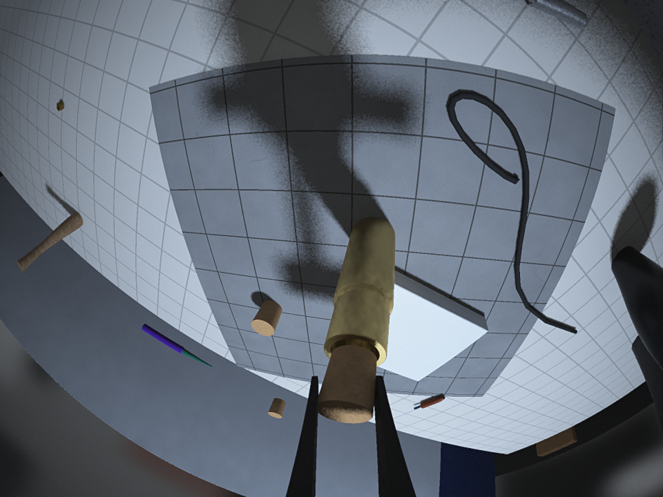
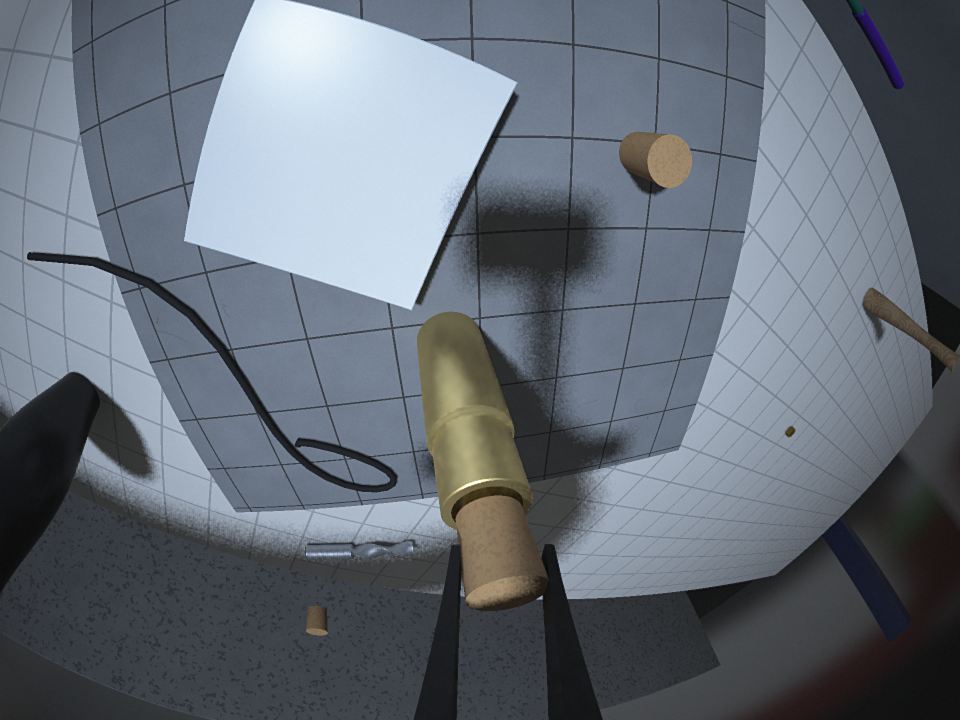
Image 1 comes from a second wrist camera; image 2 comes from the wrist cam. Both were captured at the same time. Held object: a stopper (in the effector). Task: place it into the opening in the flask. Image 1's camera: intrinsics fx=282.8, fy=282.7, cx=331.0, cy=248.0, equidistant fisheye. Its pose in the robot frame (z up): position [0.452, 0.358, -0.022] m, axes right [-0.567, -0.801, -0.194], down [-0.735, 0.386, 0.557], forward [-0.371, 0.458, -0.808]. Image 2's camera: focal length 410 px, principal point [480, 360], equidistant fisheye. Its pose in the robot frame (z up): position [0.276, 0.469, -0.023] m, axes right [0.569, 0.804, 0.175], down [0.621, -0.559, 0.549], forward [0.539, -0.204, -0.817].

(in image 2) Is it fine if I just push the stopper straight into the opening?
Yes. It's lined up and straight, so guide it straight in.
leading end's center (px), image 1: [353, 358]
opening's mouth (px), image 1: [354, 353]
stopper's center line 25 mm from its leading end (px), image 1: [344, 410]
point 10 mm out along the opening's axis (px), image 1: [351, 372]
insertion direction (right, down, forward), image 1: [0.19, -0.56, 0.81]
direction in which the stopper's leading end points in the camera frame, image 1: [0.19, -0.56, 0.81]
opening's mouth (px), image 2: [487, 509]
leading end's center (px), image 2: [489, 516]
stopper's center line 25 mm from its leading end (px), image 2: [507, 590]
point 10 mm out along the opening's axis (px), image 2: [494, 536]
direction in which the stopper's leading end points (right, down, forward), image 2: [-0.17, -0.55, 0.82]
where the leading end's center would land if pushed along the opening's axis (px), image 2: [487, 509]
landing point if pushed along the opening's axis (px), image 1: [354, 353]
